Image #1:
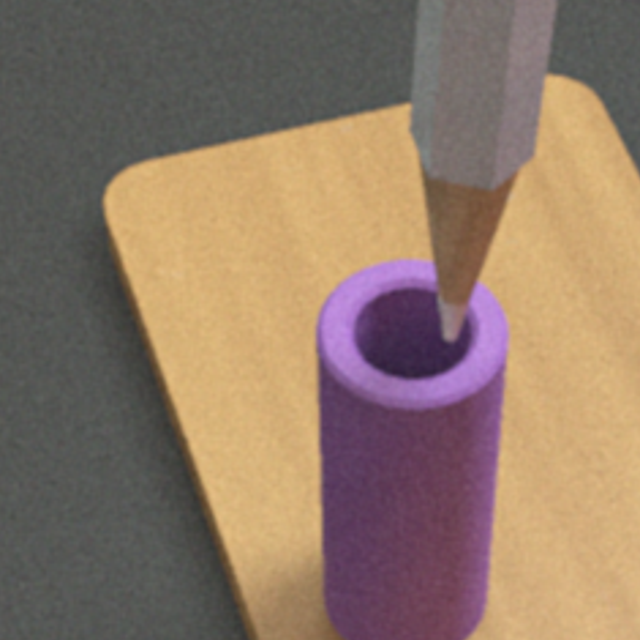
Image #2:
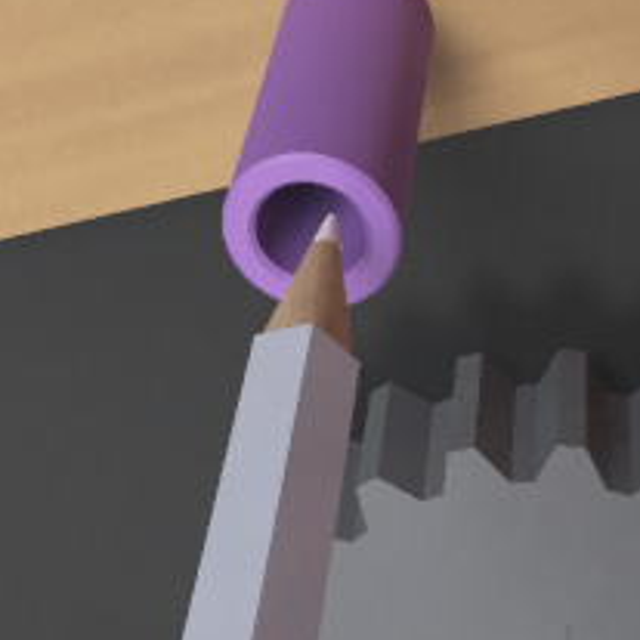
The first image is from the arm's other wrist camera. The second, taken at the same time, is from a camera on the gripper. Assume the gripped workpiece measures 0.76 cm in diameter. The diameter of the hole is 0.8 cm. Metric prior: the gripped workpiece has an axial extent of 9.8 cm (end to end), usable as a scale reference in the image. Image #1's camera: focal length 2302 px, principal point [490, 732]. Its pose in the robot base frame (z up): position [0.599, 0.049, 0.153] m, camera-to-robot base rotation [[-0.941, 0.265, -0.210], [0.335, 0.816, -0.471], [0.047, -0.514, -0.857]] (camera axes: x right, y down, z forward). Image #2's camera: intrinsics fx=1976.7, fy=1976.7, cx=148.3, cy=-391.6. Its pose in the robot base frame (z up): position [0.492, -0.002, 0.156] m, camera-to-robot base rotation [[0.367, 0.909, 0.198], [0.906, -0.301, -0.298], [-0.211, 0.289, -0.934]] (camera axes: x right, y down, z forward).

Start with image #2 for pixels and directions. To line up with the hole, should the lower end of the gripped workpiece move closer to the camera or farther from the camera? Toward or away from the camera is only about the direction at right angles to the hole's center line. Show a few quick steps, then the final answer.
Image #2: leading end at [332, 218], hole at [309, 235]
Image #1: leading end at [450, 336], hole at [412, 328]
Let g be the gap along the axis, d the offset away from image #2's camera, and s the offset to the right in image #2
s ≈ 1.2 mm
In image #2 it looks -1.5 mm out along the axis: 0.58 g + 0.82 d - 0.01 s = -1.5
In image #1 it looks 2.5 mm across the axis (right is positive): -0.98 d - 0.2 s = 2.5
Solving: g = 1.4 mm, d = -2.8 mm
Final answer: farther
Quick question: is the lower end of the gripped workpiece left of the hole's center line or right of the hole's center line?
right
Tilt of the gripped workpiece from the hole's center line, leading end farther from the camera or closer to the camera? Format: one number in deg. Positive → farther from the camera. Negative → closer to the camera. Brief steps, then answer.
Leading end at [332, 218]
30 mm back along its center line: [274, 512]
If it were straight, that would be at [265, 529]
The difference has a component of 18.7 px closer to the camera
At about 14.45 px/mm, that's 18.7 / 14.45 = 1.3 mm
Its tail end leans asin(1.3 / 30) = 2° that way, so its leading end points farther from the camera
Final answer: 2
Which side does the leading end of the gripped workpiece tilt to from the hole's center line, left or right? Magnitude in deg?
left, 1 deg
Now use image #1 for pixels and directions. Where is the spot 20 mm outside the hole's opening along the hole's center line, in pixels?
[418, 103]
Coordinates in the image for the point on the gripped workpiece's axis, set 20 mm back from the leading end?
[474, 114]
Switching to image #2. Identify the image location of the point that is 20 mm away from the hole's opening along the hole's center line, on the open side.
[266, 425]
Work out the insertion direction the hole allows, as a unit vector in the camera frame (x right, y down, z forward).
[0.21, -0.29, 0.93]
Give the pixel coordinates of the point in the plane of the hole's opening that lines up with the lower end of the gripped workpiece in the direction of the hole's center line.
[334, 207]
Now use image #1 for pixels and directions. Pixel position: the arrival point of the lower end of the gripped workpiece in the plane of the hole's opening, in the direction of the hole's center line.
[449, 350]
